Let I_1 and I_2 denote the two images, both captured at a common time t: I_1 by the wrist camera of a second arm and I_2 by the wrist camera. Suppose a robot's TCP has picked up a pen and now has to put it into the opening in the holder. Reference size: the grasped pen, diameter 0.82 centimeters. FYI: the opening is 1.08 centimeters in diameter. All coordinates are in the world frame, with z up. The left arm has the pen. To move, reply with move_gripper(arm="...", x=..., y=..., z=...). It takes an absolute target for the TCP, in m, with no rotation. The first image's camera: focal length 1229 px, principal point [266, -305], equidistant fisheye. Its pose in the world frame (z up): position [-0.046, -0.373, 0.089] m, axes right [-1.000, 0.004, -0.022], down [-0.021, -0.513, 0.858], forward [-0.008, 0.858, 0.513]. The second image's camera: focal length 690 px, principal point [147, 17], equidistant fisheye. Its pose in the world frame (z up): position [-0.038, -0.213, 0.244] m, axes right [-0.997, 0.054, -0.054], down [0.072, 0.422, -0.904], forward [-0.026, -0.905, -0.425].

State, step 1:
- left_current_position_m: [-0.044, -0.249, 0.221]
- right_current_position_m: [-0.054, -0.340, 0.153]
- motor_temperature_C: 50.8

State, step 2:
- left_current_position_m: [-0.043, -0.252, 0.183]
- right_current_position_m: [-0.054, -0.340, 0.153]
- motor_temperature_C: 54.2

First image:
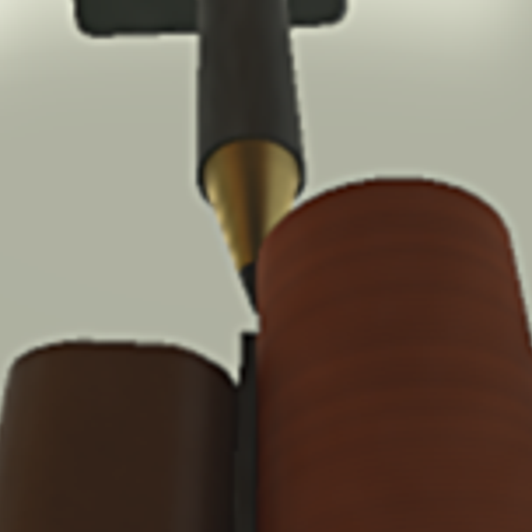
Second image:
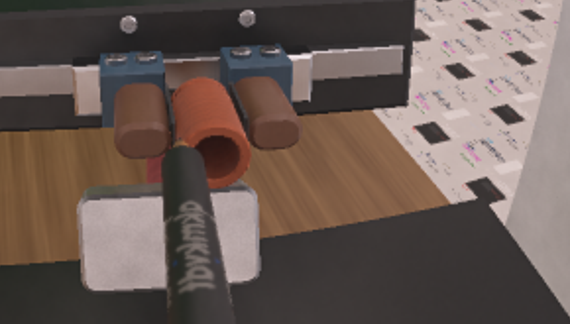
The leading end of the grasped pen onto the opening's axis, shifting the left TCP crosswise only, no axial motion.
move_gripper(arm="left", x=-0.051, y=-0.251, z=0.178)

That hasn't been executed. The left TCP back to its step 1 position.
move_gripper(arm="left", x=-0.044, y=-0.249, z=0.221)
